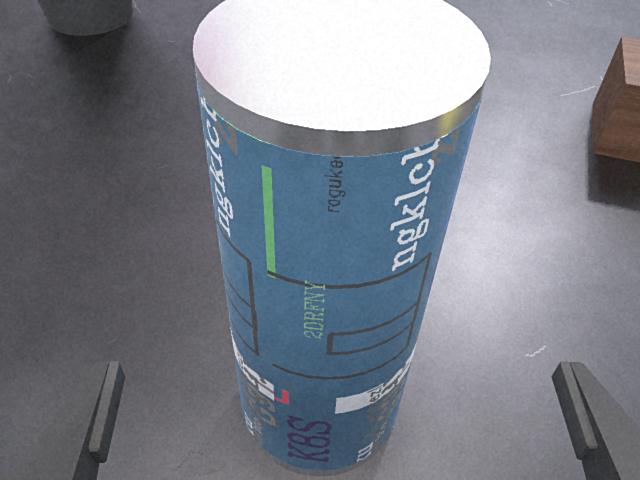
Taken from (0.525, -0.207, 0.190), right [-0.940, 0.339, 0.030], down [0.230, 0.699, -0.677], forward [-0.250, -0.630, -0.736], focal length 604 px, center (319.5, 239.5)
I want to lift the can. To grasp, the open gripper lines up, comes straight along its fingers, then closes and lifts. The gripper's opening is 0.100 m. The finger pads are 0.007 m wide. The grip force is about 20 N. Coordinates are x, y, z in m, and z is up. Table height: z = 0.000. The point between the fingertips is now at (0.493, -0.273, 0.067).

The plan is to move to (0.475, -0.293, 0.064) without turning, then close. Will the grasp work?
Yes
